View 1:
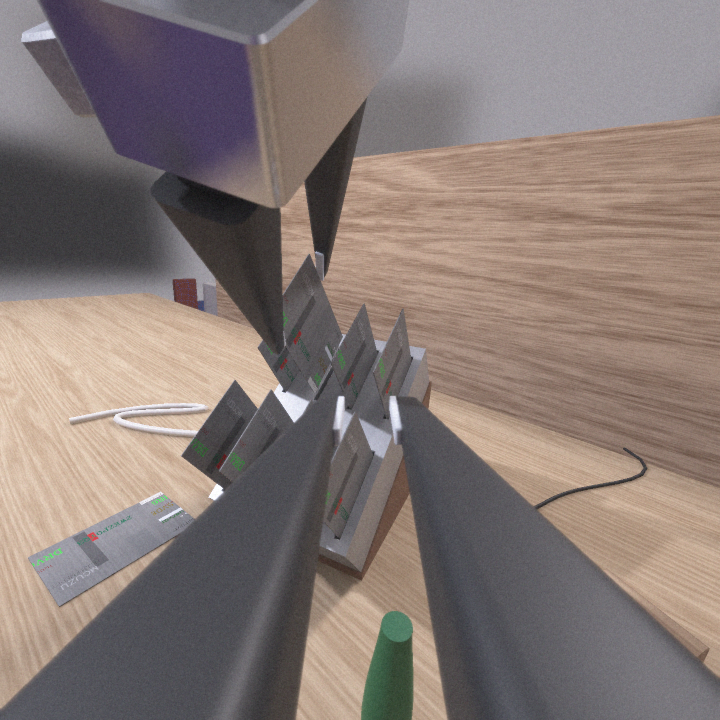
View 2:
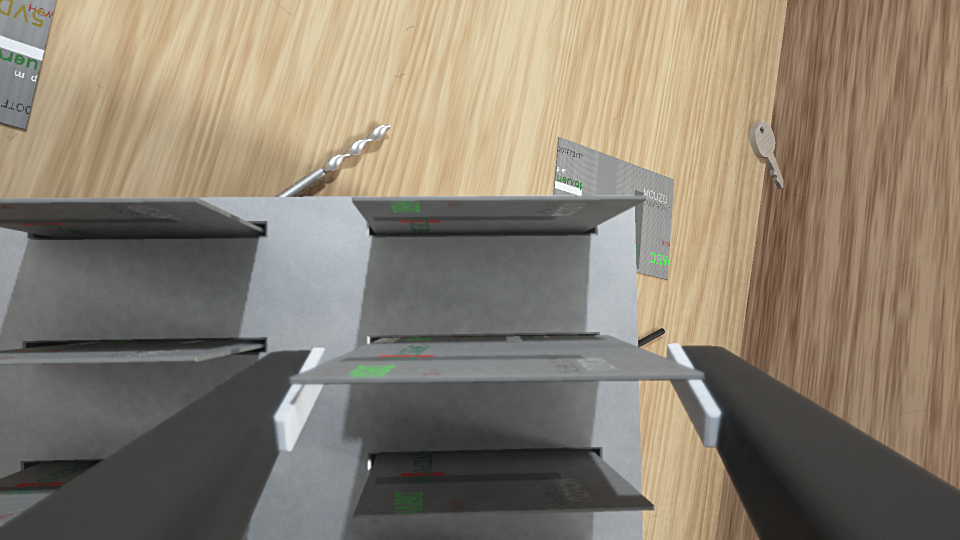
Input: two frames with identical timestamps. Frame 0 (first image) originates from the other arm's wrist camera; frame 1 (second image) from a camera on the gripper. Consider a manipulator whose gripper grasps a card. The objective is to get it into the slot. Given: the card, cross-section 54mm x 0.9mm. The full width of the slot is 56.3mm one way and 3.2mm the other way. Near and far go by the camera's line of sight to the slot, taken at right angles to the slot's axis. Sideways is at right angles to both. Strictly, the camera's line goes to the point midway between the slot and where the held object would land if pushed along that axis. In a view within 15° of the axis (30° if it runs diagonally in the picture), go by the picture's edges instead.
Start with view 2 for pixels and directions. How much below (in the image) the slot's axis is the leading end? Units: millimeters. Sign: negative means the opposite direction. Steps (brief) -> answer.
Leading end at (495,338), slot at (484,342)
Gap along the axis ≈ 5.6 mm
Pushed straight in, it lands at (493,337)
Its miss has a component of 4.8 px toward the top of the picture
Scale that way ≈ 4.08 px/mm
Offset = 4.8 / 4.08 = 1.2 mm
=> -1.2

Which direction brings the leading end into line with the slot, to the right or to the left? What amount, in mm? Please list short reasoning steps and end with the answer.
Leading end at (495,338), slot at (484,342)
Gap along the axis ≈ 5.6 mm
Pushed straight in, it lands at (493,337)
Its miss has a component of 8.7 px to the right
Scale that way ≈ 4.06 px/mm
Offset = 8.7 / 4.06 = 2.1 mm
=> Left, 2.1 mm

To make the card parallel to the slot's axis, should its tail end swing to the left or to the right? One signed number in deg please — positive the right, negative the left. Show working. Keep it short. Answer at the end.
Leading end at (495,338)
50 mm back along its center line: (495,355)
If it were straight, that would be at (517,348)
The difference has a component of 21.9 px to the left
At about 5.67 px/mm, that's 21.9 / 5.67 = 3.9 mm
Its tail end leans asin(3.9 / 50) = 4° that way, so its leading end points to the right
=> 4

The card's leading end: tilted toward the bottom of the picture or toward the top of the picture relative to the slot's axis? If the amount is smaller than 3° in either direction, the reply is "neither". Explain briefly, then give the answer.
Leading end at (495,338)
50 mm back along its center line: (495,355)
If it were straight, that would be at (517,348)
The difference has a component of 7.5 px toward the bottom of the picture
At about 5.72 px/mm, that's 7.5 / 5.72 = 1.3 mm
Its tail end leans asin(1.3 / 50) = 1° that way, so its leading end points toward the top of the picture
=> neither
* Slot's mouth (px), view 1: (331,370)
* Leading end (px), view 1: (329,364)
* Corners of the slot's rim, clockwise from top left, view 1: (343,343), (347,344), (317,400), (313,399)
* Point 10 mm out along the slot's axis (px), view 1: (327,362)
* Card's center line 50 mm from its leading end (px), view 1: (308,322)
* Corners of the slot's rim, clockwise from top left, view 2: (369,337), (597,334), (598,346), (369,350)
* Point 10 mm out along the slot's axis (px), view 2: (487,344)
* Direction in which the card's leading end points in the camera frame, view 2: [0.02, 0.03, 1.00]
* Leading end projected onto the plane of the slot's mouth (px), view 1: (331,368)
